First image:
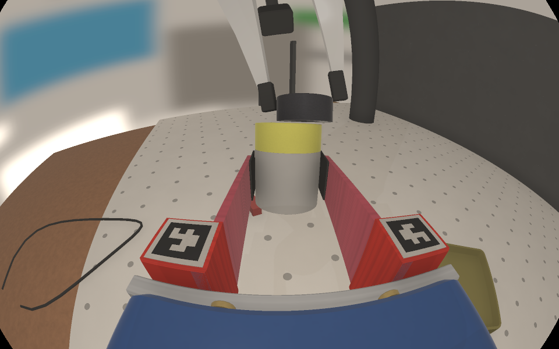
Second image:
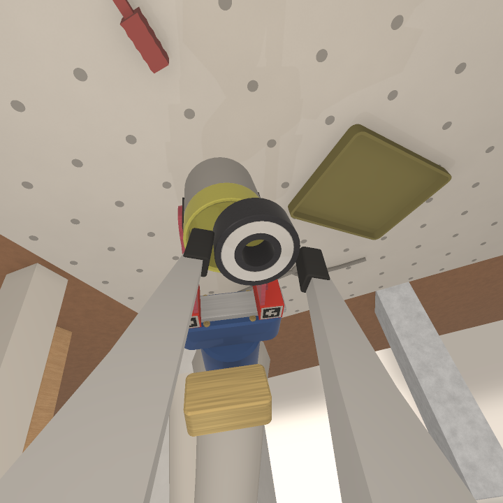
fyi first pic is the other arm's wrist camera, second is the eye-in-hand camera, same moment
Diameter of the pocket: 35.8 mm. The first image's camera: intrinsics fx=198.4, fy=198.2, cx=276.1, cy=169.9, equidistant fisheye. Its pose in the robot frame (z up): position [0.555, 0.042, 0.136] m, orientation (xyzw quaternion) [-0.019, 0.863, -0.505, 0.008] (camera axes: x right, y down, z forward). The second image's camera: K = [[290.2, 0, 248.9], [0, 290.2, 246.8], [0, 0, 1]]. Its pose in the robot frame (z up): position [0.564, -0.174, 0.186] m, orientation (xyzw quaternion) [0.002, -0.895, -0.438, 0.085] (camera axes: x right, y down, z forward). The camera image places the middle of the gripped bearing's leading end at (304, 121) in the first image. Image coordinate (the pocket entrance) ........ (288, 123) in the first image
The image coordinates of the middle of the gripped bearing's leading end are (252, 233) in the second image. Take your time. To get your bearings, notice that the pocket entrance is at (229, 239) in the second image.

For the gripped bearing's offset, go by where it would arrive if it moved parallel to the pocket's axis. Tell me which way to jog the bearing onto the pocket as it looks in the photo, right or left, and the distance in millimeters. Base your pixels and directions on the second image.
Left, 10 millimeters

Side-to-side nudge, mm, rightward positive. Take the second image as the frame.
-10 mm

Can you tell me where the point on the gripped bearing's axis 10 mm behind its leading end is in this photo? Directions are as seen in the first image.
(304, 105)

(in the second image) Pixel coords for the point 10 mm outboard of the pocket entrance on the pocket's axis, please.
(231, 252)

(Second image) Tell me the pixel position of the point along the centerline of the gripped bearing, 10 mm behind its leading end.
(256, 246)

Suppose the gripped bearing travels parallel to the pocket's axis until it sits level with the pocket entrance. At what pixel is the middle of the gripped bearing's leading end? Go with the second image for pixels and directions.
(251, 231)

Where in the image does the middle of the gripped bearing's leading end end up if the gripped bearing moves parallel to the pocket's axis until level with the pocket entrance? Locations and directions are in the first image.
(304, 123)

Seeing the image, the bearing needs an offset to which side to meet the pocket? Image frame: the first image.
The left

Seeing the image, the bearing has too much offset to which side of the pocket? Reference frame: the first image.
The right
